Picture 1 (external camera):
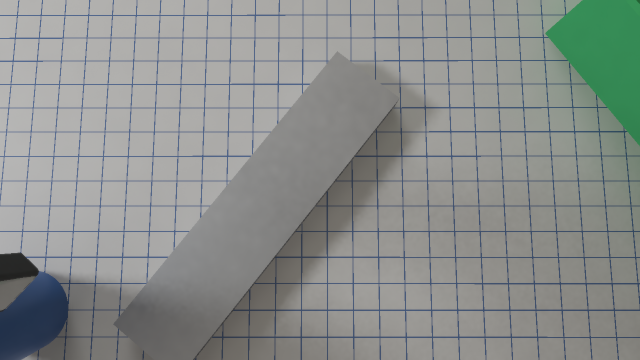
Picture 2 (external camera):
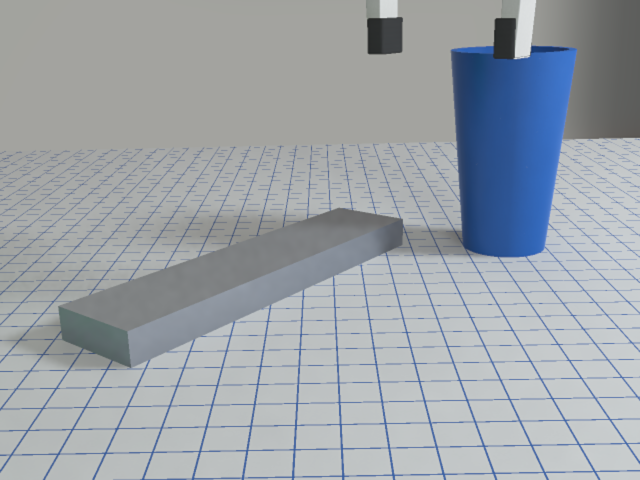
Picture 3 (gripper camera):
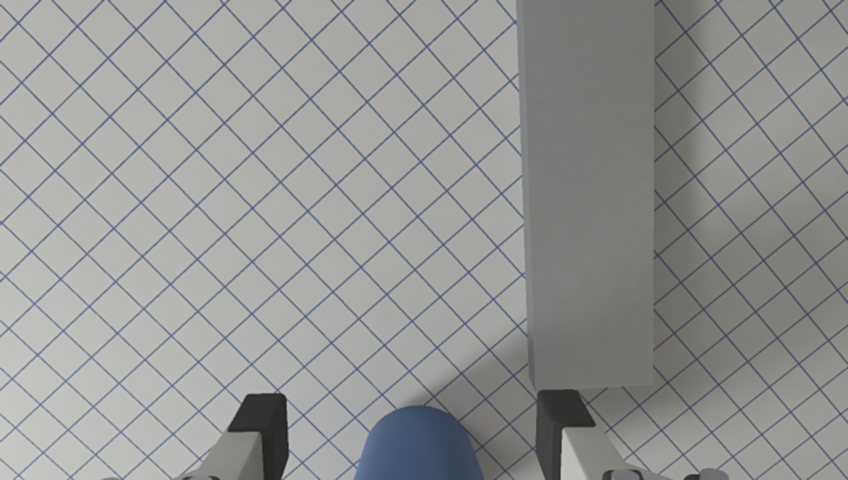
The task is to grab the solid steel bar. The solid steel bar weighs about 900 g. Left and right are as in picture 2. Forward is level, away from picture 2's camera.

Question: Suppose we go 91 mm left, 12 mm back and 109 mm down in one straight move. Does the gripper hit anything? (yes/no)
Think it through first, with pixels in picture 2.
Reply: Path of the gripper's tip: [444, 55] to [246, 302]
Height above the table: 104 mm to -6 mm
After 118 mm, a finger hits the solid steel bar at [227, 251].
Answer: yes
